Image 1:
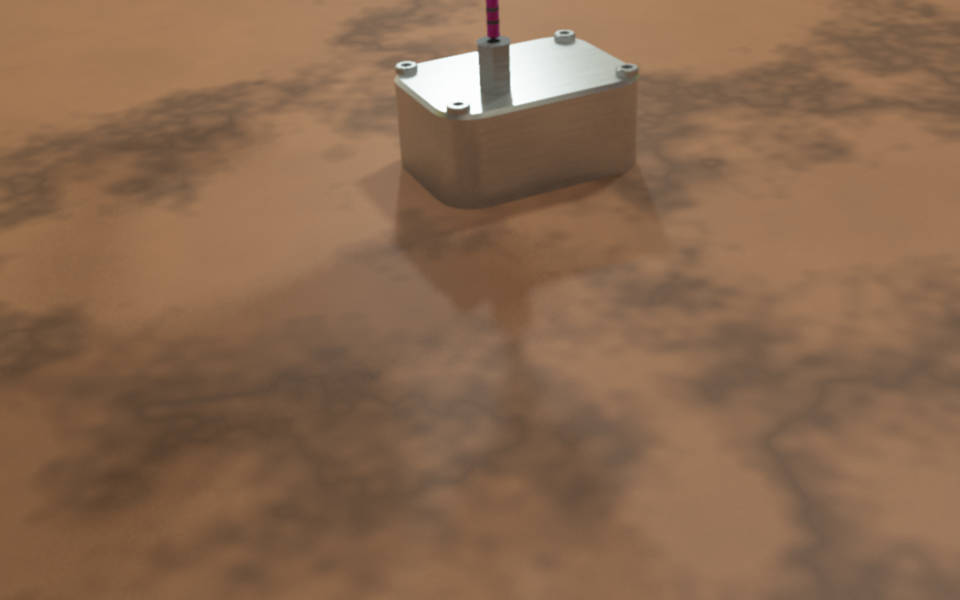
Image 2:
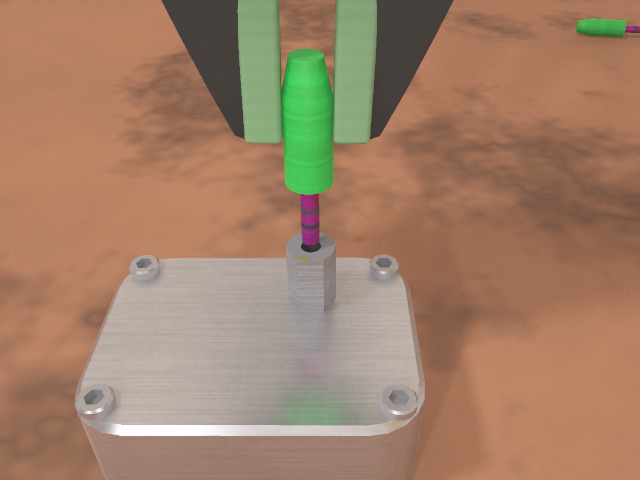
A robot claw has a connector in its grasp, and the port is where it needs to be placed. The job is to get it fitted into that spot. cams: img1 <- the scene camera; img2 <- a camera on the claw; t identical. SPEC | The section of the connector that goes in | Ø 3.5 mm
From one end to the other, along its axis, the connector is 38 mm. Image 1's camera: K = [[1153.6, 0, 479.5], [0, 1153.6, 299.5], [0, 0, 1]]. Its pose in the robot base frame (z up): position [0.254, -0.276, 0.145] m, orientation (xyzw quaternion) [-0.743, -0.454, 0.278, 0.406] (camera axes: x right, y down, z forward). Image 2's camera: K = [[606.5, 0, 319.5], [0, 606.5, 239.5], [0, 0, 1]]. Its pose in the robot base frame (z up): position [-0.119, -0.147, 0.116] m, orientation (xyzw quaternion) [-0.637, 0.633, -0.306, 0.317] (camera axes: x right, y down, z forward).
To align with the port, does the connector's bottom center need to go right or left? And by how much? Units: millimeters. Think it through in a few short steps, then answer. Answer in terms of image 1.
Bottom at [493, 37], port at [493, 41]
Gap along the axis ≈ 1.1 mm
Pushed straight in, it lands at [493, 41]
Its miss has a component of 0.1 px right
Scale that way ≈ 3.63 px/mm
Offset = 0.1 / 3.63 = 0.0 mm
So: 0.0 mm
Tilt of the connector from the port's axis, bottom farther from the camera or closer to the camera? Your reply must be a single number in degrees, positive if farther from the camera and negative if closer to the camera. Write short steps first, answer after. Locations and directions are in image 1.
Bottom at [493, 37]
10 mm back along its center line: [492, 1]
If it were straight, that would be at [492, 1]
The difference has a component of 0.0 px closer to the camera
At about 1.09 px/mm, that's 0.0 / 1.09 = 0.0 mm
Its back end leans asin(0.0 / 10) = 0° that way
So: 0
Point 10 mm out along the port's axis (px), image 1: [492, 5]
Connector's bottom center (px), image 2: [310, 241]
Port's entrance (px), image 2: [310, 246]
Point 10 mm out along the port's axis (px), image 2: [309, 204]
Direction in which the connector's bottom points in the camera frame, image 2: [0.01, 0.79, 0.61]
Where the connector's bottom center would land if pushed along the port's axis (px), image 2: [310, 246]
